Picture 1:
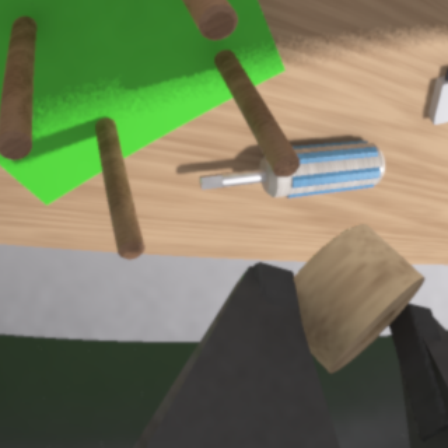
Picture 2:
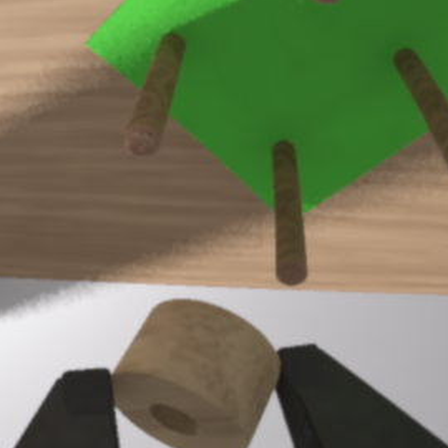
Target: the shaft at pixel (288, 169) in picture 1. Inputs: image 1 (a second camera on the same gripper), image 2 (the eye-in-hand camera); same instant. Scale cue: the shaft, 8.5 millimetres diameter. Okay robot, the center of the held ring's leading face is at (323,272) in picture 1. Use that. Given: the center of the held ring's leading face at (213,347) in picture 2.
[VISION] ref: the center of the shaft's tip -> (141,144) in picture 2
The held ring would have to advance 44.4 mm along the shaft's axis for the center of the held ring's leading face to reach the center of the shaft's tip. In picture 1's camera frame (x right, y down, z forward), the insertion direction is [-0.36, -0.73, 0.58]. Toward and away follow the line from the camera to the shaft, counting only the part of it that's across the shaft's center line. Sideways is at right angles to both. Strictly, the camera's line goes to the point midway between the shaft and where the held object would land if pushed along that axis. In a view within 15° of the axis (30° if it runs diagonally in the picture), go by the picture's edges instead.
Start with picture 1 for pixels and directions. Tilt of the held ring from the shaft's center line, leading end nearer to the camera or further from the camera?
Nearer

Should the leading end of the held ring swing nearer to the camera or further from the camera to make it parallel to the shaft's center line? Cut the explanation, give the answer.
Further

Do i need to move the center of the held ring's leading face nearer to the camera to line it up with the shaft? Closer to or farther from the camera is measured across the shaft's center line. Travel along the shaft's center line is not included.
No

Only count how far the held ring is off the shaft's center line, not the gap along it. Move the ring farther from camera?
Yes

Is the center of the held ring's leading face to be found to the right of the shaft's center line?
No

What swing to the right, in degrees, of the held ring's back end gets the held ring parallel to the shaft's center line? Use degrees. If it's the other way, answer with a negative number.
-16

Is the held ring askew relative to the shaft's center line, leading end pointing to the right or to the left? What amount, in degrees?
16° left
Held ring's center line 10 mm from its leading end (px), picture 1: (360,307)
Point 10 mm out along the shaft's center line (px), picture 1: (302,194)
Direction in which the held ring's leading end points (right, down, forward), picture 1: [-0.64, -0.63, 0.43]
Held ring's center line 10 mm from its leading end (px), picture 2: (188,394)
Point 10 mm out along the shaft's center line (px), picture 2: (133,169)
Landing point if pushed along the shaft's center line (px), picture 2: (227,193)
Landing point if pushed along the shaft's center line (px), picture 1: (247,128)
